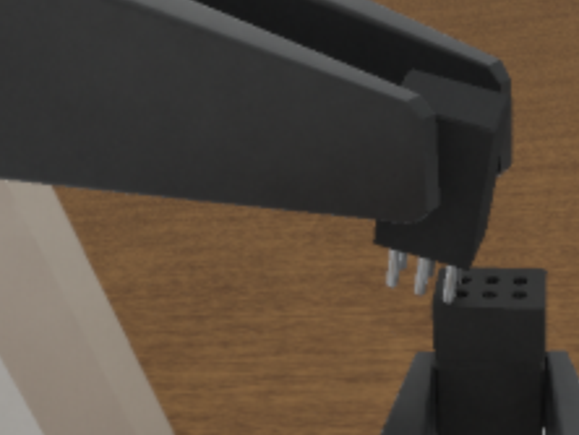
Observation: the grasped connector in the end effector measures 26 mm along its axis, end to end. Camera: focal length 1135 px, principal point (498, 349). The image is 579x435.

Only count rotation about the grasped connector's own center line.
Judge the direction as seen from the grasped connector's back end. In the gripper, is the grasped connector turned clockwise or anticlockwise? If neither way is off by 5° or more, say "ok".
anticlockwise

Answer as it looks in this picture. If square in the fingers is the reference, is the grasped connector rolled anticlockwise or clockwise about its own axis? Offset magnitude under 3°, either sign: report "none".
anticlockwise
